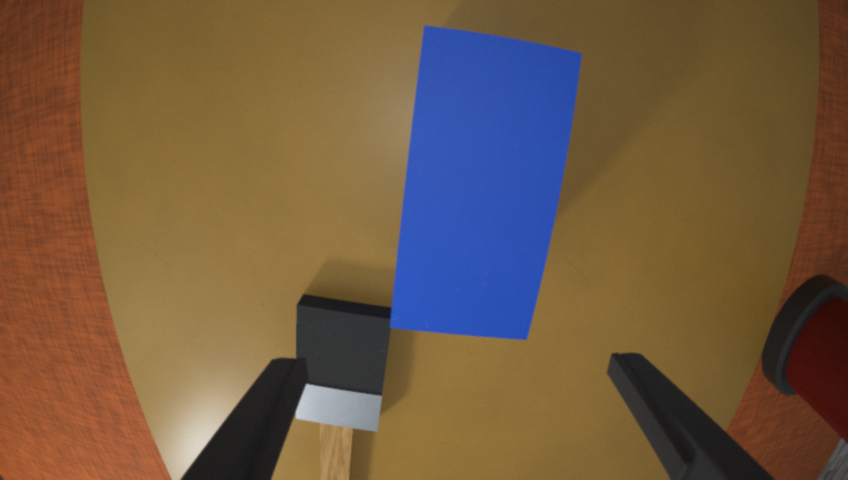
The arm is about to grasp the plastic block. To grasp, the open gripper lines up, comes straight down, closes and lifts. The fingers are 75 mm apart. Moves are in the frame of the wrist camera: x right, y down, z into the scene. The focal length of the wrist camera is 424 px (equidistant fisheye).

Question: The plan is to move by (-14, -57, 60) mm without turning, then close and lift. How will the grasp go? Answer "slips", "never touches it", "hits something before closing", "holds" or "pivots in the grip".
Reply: hits something before closing

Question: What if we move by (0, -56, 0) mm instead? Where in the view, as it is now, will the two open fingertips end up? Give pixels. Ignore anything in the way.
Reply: (306, 135) and (609, 141)

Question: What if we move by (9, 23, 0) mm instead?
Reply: (347, 451) and (627, 437)
